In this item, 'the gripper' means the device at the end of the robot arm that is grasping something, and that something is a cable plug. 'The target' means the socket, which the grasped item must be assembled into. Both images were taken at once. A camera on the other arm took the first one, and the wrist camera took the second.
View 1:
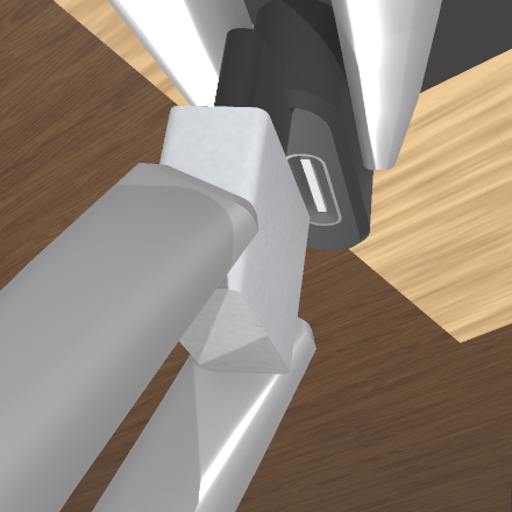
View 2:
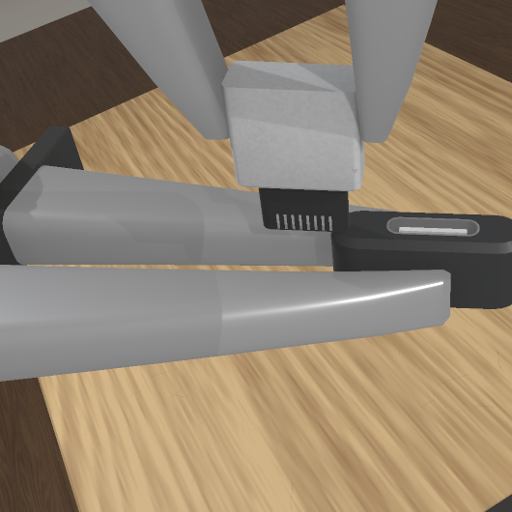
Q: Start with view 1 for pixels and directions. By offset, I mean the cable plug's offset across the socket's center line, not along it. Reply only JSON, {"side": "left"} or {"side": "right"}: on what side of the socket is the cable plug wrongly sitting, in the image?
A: {"side": "left"}

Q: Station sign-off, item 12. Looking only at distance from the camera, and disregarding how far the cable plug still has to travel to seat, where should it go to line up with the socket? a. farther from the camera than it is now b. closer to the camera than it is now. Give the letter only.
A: a

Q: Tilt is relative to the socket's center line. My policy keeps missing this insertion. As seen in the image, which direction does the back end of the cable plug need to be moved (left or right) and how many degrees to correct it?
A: Right, 2 degrees

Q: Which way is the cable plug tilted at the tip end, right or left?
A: Right
